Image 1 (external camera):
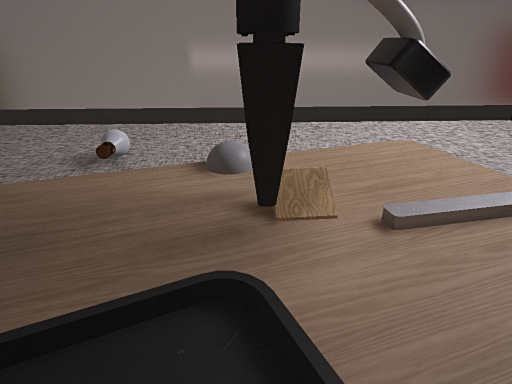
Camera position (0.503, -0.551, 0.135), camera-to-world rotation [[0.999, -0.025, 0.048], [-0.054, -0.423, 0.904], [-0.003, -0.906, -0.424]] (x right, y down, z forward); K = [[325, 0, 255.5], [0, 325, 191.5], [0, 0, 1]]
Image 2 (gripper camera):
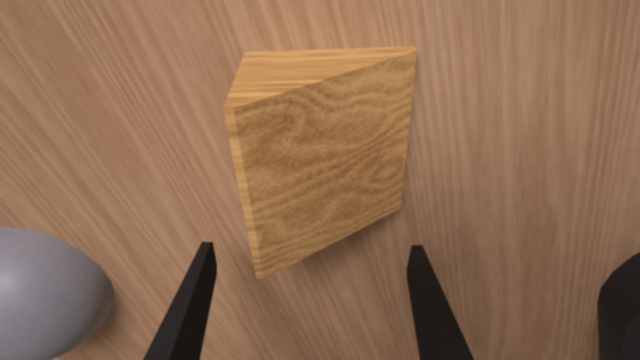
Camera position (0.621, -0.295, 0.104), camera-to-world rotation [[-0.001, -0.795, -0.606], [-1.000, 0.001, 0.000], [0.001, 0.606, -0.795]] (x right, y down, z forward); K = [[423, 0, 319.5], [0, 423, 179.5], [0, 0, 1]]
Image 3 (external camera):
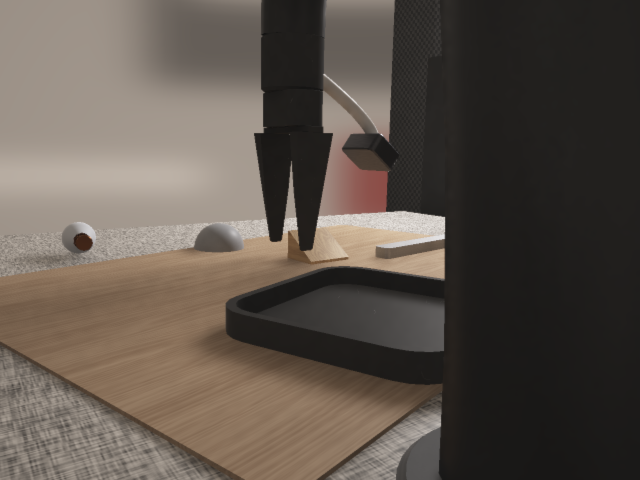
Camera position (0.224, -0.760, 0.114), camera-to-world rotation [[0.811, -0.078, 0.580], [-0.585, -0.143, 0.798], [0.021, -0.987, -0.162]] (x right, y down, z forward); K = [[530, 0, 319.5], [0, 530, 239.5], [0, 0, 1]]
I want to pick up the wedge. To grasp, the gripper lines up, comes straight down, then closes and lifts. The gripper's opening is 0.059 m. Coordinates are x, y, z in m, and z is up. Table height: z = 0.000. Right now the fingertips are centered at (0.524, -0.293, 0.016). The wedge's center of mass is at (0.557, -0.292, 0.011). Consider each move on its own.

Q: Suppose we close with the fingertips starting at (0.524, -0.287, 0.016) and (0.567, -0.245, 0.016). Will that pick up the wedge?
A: No.

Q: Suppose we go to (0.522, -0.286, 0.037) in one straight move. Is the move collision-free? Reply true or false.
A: true
